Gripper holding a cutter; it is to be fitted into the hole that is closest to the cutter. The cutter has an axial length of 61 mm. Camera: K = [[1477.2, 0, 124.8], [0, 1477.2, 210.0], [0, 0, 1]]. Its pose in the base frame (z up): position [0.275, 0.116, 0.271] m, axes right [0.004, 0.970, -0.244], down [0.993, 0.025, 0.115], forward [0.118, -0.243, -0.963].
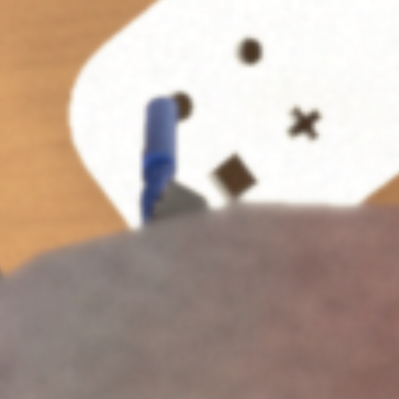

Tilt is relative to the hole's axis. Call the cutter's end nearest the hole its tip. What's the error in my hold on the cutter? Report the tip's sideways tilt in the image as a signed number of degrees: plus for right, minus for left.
-12°
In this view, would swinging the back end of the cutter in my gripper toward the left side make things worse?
No
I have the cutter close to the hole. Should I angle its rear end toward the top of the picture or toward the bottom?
Top
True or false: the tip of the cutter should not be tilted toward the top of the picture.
True
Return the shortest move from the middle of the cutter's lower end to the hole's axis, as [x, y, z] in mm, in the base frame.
[0.1, 0.1, 0.0]
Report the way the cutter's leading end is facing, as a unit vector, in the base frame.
[-0.23, -0.21, -0.95]
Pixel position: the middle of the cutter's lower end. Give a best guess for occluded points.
(160, 110)
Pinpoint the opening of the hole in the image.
(178, 106)
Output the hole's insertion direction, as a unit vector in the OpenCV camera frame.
[0.24, -0.12, 0.96]
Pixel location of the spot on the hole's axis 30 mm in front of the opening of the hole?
(129, 117)
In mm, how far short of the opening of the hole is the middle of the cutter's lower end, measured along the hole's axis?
Unclear from nearly end-on: roughly 3 to 26 mm. A look from the side would settle it.
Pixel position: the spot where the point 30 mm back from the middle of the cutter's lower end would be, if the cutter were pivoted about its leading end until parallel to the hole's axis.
(105, 122)
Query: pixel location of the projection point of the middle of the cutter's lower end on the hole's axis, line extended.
(161, 110)
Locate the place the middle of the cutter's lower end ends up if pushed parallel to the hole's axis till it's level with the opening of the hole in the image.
(177, 106)
